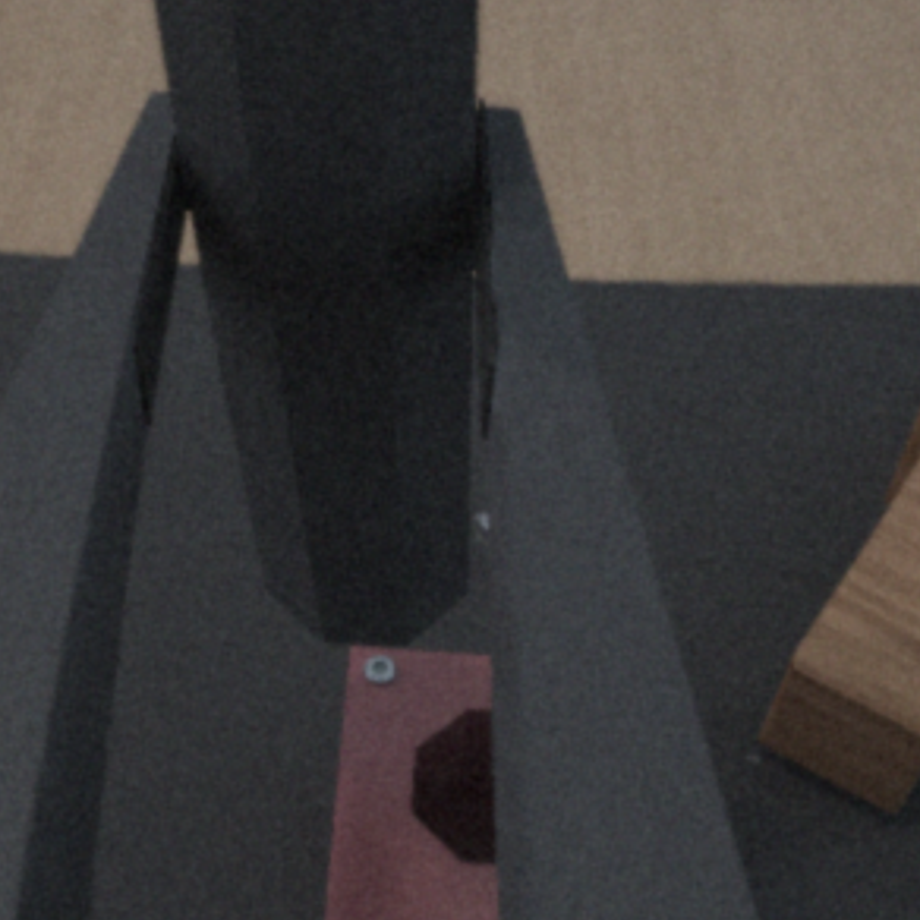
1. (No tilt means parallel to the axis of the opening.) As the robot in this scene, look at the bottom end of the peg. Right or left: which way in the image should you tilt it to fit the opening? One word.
left
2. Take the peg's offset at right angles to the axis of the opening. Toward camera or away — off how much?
8.5 mm away from the camera.
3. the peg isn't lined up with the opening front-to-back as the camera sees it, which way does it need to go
forward, toward the camera
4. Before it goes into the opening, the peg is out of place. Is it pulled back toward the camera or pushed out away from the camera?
Pushed out
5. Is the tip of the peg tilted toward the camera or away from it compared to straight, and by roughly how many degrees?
Away from the camera, 7°
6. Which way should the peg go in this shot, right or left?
It should go right.
